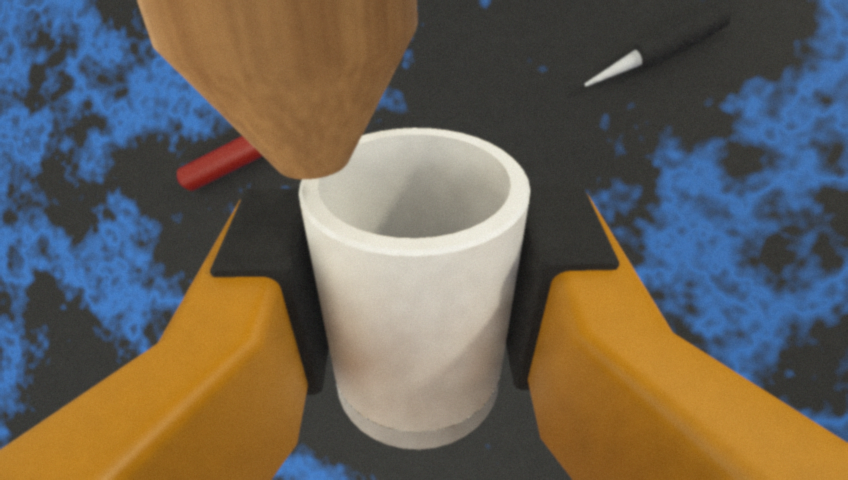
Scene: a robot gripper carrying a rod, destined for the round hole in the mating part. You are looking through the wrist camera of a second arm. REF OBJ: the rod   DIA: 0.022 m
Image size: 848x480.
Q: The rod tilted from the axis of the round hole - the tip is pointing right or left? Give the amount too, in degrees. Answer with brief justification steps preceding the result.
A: Tip at x=312, y=160
10 mm back along its center line: x=296, y=62
If it were straight, that would be at x=296, y=63
The difference has a component of 0.2 px left
At about 11.26 px/mm, that's 0.2 / 11.26 = 0.0 mm
Its tail end leans asin(0.0 / 10) = 0° that way
Answer: 0 deg
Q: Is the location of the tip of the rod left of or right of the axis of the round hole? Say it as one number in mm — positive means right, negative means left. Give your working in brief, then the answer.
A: Tip at x=312, y=160, round hole at x=414, y=178
Gap along the axis ≈ 5.1 mm
Pushed straight in, it lands at x=319, y=201
Its miss has a component of 96.4 px left
Scale that way ≈ 8.84 px/mm
Offset = 96.4 / 8.84 = 10.9 mm
Answer: -10.9
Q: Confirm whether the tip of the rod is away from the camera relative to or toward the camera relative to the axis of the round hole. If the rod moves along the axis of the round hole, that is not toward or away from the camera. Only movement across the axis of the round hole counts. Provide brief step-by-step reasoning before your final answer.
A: Tip at x=312, y=160, round hole at x=414, y=178
Gap along the axis ≈ 5.1 mm
Pushed straight in, it lands at x=319, y=201
Its miss has a component of 15.4 px toward the camera
Scale that way ≈ 4.82 px/mm
Offset = 15.4 / 4.82 = 3.2 mm
Answer: Toward
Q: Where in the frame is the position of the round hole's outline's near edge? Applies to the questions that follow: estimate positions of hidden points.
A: x=428, y=237
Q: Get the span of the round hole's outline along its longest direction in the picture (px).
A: 192
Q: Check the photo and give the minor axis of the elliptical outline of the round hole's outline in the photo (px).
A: 103
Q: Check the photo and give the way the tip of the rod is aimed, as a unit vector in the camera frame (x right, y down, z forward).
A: [0.01, 0.78, 0.63]
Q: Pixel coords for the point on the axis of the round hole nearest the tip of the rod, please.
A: x=414, y=138
